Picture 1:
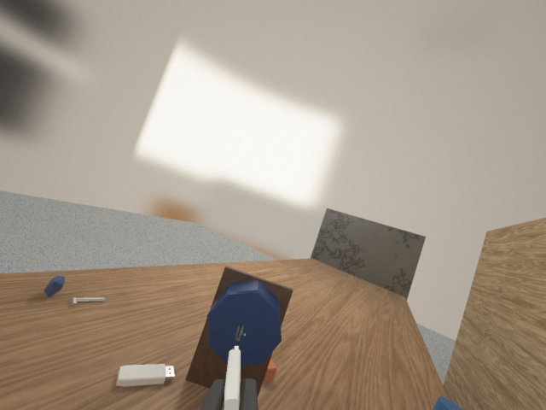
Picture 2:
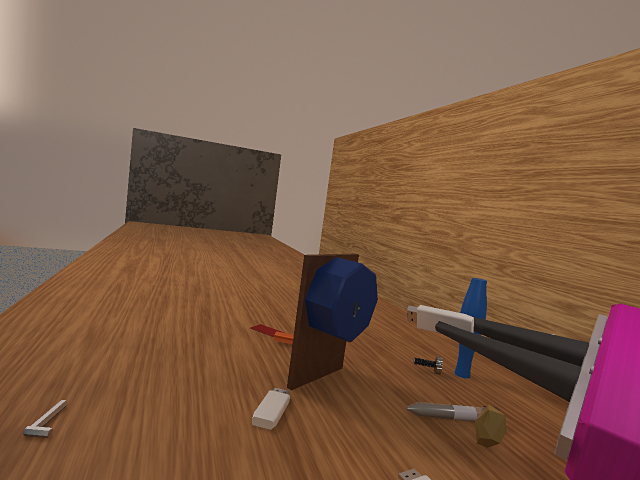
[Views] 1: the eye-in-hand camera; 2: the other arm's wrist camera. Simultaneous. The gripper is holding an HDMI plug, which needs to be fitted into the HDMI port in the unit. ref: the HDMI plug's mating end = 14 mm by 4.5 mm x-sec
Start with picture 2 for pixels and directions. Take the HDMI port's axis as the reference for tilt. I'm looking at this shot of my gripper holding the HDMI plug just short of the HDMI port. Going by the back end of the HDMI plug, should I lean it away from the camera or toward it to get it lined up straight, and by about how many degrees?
Toward the camera, 3°
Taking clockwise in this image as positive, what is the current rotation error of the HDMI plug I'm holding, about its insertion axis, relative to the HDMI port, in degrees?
-19°
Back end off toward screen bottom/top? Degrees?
Toward screen top, 5°
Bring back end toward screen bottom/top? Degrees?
Toward screen bottom, 5°
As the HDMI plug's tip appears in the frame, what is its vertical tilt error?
Tip tilted down
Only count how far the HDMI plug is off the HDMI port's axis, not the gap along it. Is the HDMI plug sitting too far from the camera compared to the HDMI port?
No
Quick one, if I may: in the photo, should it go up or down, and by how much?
Down, 10 mm
